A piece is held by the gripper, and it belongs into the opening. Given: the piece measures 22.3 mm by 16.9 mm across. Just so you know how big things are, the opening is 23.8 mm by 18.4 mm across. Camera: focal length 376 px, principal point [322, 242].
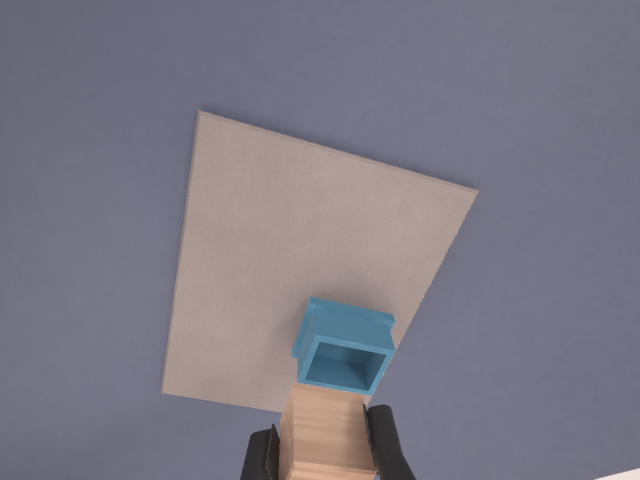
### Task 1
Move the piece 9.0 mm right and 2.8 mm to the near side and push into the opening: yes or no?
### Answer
Yes. It's already straight, so go ahead.
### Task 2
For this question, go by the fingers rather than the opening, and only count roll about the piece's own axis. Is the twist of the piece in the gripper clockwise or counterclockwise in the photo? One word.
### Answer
clockwise
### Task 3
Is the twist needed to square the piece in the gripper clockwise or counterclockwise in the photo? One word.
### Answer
counterclockwise
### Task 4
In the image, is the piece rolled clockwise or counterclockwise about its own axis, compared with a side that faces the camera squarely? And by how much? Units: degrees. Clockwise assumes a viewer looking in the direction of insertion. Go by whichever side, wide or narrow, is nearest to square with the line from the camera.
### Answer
Clockwise, 20 degrees
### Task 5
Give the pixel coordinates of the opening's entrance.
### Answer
[345, 367]
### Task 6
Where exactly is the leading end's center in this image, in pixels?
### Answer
[320, 405]
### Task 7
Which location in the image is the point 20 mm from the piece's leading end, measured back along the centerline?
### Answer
[325, 468]
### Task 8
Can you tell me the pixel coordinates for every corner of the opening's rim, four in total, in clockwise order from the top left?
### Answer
[319, 341], [386, 355], [368, 391], [304, 379]
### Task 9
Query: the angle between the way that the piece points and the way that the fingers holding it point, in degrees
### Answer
13 degrees
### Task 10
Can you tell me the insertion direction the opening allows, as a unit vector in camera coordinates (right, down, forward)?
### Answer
[-0.03, -0.48, 0.88]
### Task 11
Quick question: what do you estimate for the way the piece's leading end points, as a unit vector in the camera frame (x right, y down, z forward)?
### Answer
[-0.07, -0.47, 0.88]
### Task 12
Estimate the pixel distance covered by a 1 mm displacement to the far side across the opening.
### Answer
2.1
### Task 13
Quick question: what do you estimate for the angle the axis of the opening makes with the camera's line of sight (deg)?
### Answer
47 degrees
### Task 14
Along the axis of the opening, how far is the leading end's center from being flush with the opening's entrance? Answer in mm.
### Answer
12.4 mm
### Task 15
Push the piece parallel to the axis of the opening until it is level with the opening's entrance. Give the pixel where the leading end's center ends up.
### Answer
[319, 375]
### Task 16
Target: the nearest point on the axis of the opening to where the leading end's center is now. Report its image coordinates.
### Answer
[348, 397]
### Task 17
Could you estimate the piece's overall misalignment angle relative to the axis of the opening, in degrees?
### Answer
2 degrees
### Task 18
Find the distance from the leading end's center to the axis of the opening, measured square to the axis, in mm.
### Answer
9.4 mm
